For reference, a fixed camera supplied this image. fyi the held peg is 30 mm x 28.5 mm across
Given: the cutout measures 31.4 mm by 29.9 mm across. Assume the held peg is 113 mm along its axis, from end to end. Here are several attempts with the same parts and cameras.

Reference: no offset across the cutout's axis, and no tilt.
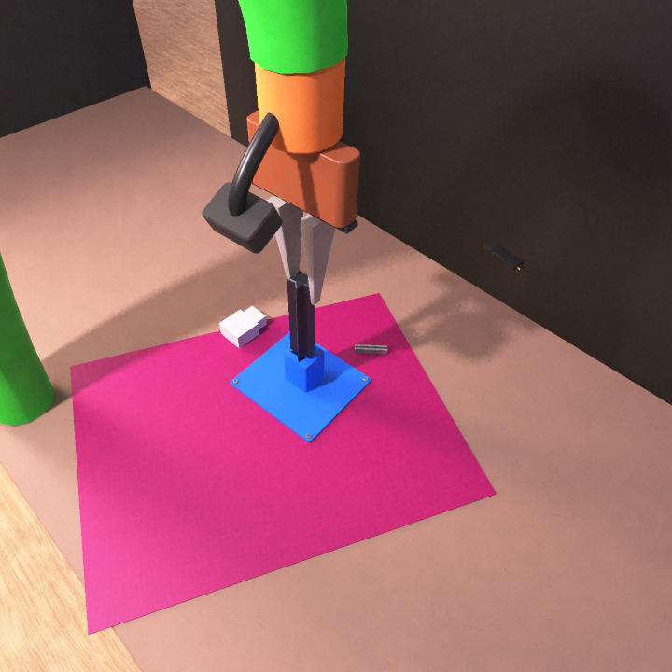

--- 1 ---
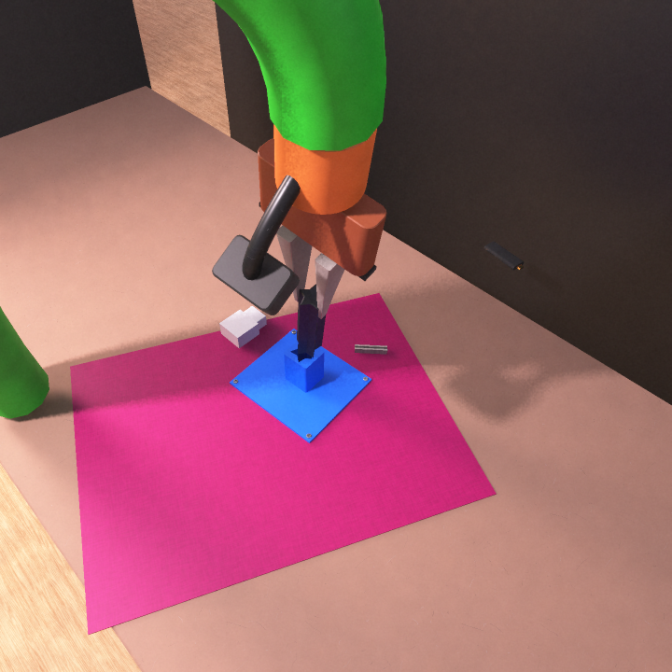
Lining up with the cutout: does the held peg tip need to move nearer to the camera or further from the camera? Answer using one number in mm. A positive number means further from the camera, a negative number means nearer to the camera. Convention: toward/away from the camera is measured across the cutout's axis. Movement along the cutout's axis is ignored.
+4.2

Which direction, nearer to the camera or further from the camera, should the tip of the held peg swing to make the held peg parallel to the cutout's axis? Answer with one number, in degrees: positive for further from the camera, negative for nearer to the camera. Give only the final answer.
-15
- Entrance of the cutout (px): [303, 352]

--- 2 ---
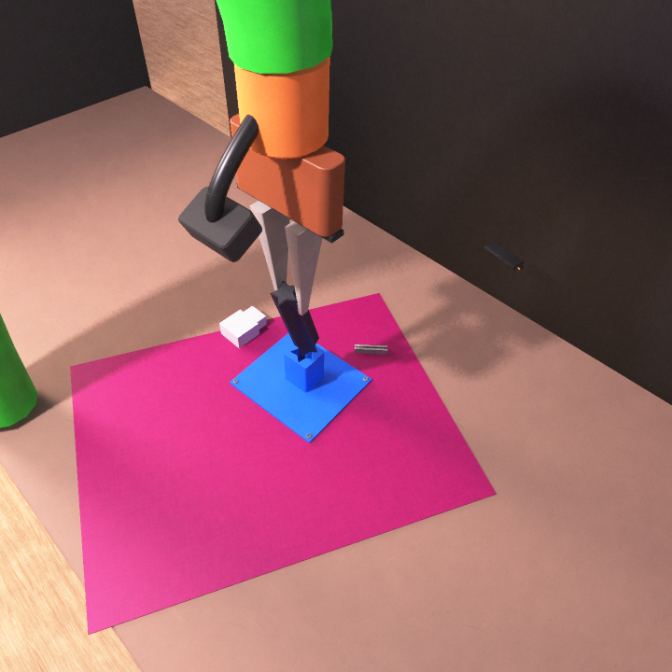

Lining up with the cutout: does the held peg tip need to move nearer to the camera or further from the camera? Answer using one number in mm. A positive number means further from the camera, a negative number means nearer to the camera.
+4.2

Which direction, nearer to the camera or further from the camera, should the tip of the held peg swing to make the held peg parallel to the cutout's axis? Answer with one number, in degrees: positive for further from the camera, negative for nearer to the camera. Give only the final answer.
-12
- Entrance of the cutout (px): [303, 352]

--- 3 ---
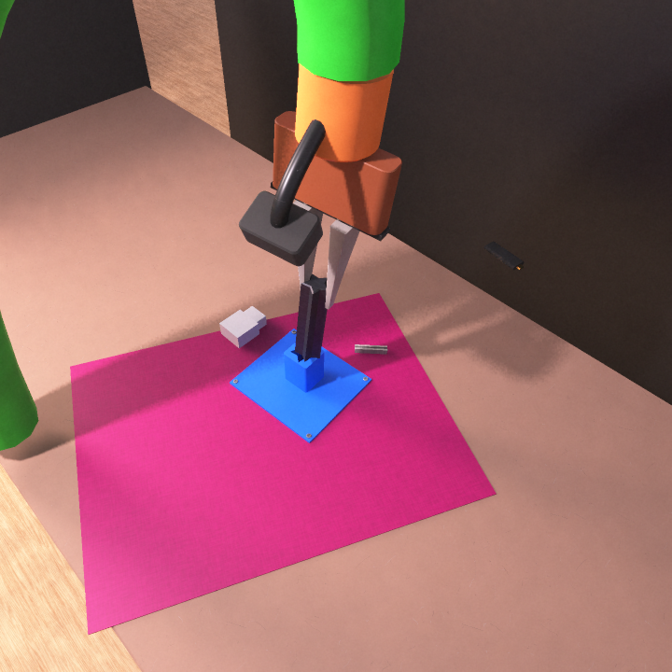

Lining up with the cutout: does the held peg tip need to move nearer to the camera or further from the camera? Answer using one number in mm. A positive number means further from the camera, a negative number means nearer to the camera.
+10.0

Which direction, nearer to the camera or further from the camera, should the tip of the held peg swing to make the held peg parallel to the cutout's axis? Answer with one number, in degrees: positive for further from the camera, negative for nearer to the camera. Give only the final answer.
-2
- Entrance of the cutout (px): [303, 352]
